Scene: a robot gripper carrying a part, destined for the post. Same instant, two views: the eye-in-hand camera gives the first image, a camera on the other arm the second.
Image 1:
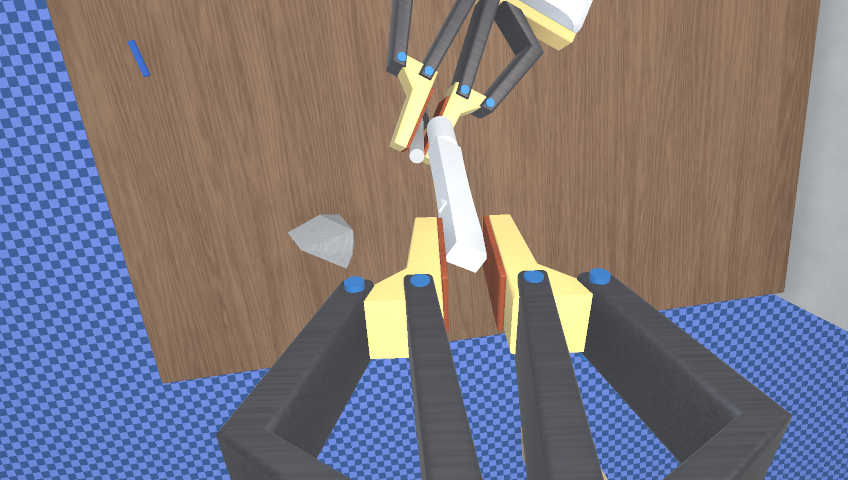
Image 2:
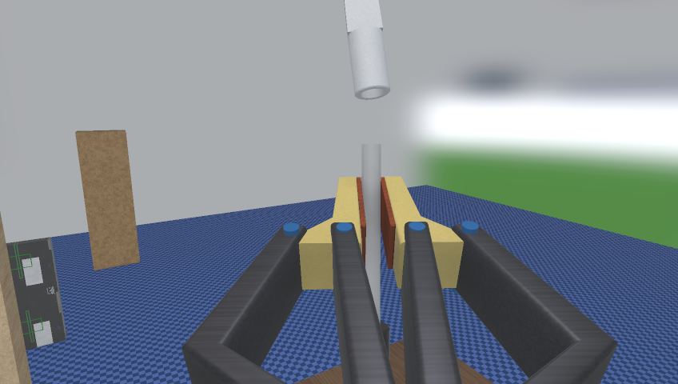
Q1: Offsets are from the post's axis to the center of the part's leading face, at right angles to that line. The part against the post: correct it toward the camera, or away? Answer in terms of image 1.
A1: away
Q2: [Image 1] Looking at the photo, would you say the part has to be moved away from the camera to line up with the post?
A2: Yes
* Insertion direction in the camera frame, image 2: [-0.01, 1.00, -0.01]
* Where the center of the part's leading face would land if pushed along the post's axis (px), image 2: (372, 137)
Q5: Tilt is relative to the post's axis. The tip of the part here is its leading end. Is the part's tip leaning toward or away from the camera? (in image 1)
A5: It's leaning toward the camera.
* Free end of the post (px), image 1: (416, 156)
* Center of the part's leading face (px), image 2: (372, 93)
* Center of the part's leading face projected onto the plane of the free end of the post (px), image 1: (438, 120)
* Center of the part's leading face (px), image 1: (439, 128)
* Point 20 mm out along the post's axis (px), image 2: (371, 91)
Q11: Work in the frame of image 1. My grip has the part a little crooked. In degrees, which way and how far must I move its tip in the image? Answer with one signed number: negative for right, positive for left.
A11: -2°
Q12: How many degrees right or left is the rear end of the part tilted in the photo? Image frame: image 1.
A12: 2° right.
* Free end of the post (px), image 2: (371, 144)
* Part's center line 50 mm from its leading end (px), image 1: (452, 187)
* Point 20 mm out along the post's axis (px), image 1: (416, 170)
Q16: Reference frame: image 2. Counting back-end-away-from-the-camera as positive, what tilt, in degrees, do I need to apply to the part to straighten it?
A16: -7 degrees
